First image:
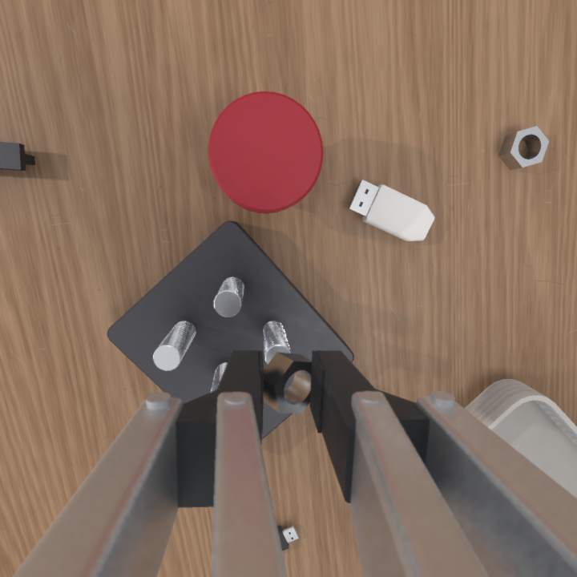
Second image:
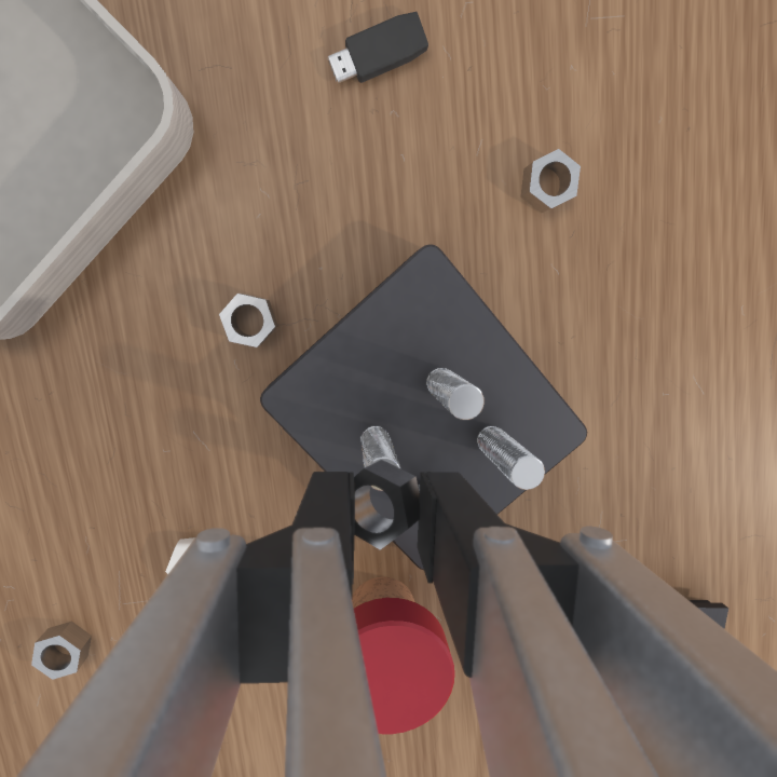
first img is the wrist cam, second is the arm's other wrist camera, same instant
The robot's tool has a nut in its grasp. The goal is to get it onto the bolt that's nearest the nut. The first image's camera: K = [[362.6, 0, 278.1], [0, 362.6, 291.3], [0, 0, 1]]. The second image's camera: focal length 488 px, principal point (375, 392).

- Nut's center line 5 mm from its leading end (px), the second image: (379, 504)
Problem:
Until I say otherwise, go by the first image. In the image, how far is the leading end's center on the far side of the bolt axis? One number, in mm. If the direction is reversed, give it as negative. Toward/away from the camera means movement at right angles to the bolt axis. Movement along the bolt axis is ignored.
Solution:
0.3
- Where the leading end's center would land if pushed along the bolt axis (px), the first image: (278, 358)
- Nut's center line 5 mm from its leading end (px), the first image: (291, 383)
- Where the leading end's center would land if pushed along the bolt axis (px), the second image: (383, 473)
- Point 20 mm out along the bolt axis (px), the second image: (390, 504)
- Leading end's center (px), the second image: (389, 497)
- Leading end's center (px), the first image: (281, 377)
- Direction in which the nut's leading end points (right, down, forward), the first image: [-0.59, -0.18, 0.79]
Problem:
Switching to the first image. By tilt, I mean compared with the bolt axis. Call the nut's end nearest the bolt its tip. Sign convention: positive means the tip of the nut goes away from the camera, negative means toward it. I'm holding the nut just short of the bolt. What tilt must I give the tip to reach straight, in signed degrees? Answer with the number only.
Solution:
9
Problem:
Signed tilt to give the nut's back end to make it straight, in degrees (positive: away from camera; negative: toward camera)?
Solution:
-9°
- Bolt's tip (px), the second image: (383, 474)
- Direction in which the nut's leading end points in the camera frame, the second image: [0.48, -0.12, 0.87]
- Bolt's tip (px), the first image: (278, 357)
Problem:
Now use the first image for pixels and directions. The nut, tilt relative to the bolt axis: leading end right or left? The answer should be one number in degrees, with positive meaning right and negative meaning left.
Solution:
-31
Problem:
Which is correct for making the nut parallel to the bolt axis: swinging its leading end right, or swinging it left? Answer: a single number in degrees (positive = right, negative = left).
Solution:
31
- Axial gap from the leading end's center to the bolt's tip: 16.6 mm
